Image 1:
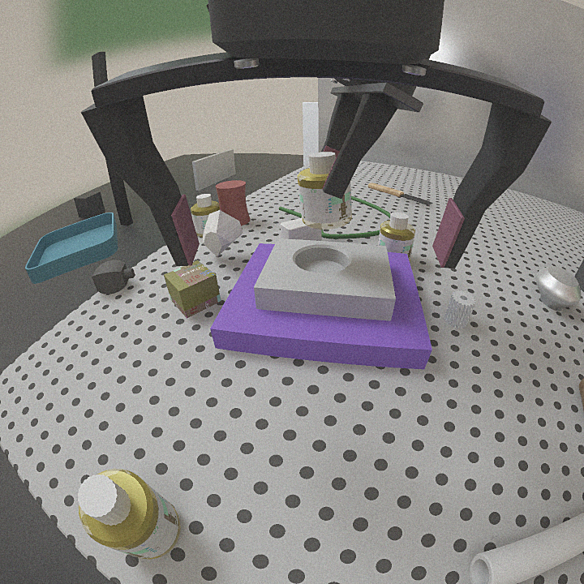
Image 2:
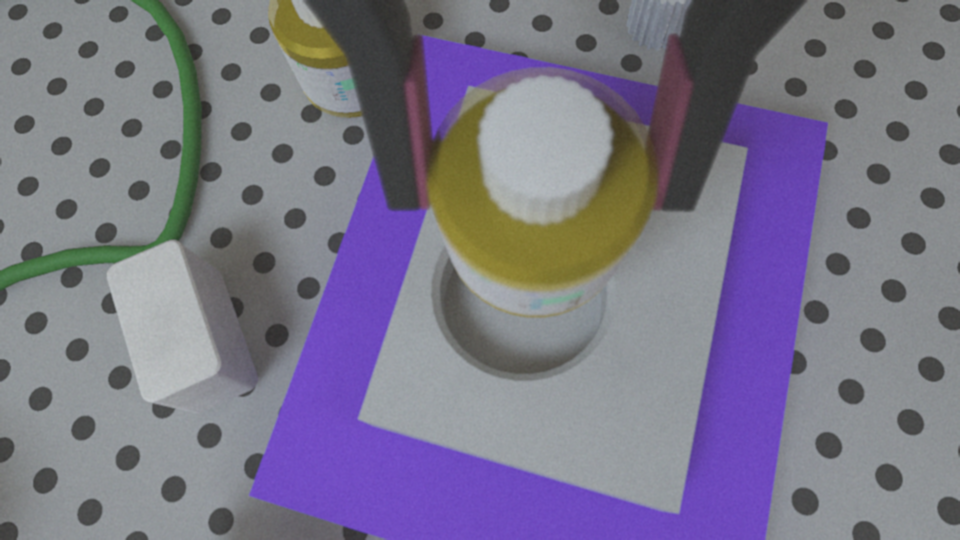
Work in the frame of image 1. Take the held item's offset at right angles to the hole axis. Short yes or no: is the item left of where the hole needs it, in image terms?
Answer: No
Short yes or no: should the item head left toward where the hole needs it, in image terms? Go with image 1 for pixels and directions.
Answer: Yes
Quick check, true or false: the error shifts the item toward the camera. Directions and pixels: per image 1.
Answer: True
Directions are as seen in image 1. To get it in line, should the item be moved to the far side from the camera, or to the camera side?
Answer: To the far side from the camera, 1.5 mm.
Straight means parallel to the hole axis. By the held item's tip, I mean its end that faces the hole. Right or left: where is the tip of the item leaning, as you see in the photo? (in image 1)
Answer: right
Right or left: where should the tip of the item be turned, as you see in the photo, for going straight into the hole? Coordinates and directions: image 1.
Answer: left
